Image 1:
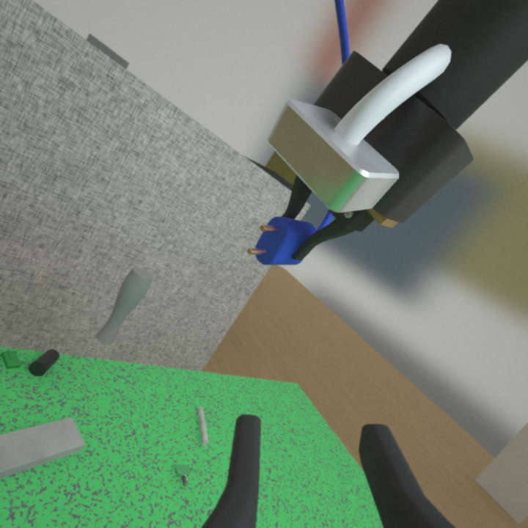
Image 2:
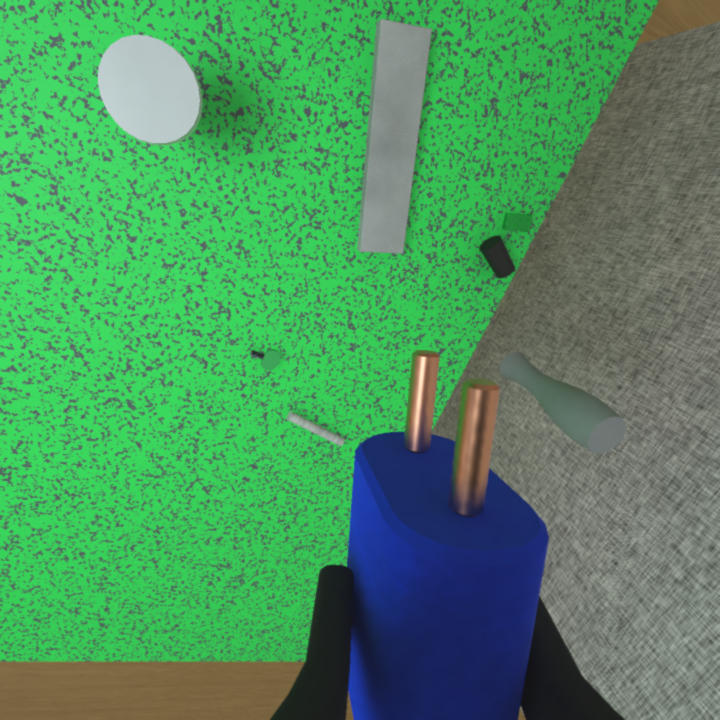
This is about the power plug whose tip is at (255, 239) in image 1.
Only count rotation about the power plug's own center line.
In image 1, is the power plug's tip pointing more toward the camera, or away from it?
toward

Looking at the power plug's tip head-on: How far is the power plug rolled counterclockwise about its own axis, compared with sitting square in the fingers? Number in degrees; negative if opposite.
12

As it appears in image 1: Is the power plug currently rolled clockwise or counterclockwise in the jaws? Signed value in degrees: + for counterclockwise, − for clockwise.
12

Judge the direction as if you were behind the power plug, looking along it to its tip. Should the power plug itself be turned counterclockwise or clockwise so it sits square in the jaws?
counterclockwise

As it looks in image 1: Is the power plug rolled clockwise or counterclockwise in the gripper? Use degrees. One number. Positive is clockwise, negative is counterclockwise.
-12
